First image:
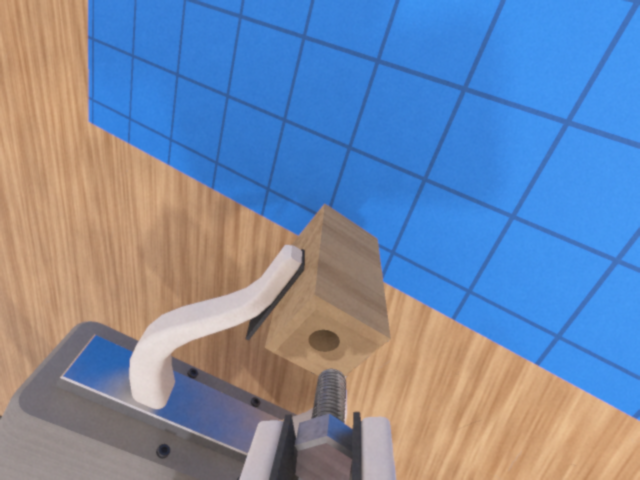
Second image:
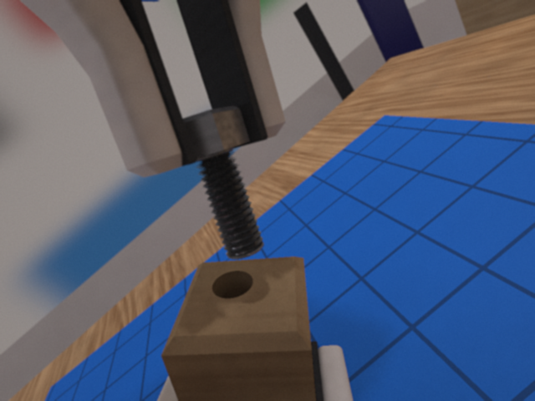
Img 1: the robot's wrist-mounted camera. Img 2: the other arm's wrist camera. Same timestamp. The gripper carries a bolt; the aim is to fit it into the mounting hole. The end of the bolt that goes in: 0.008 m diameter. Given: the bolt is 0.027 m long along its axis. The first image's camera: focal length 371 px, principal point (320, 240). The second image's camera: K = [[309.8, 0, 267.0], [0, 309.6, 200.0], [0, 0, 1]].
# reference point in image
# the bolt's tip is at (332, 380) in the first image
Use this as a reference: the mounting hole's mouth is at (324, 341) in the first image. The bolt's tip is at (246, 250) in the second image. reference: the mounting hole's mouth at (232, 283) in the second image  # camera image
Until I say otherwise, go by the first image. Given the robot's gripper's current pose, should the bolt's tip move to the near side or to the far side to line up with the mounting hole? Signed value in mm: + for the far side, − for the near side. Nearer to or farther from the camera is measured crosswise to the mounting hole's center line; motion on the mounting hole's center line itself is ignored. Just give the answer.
-4.3
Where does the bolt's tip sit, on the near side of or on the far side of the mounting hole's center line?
Far side
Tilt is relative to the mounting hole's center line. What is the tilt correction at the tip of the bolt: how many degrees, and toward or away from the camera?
15° toward the camera
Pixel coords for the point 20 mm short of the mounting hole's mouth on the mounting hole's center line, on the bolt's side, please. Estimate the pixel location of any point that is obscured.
(319, 404)
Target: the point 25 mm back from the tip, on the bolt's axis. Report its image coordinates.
(324, 458)
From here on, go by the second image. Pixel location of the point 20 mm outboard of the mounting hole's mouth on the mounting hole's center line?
(215, 202)
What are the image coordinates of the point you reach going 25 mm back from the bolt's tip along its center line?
(204, 127)
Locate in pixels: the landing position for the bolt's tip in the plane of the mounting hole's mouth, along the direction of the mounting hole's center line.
(252, 288)
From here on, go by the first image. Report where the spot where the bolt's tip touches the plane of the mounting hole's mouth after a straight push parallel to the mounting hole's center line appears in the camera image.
(333, 351)
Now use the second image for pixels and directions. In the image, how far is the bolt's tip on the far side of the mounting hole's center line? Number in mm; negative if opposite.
-3.1
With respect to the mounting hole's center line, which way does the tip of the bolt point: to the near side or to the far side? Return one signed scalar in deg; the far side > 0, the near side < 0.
-14
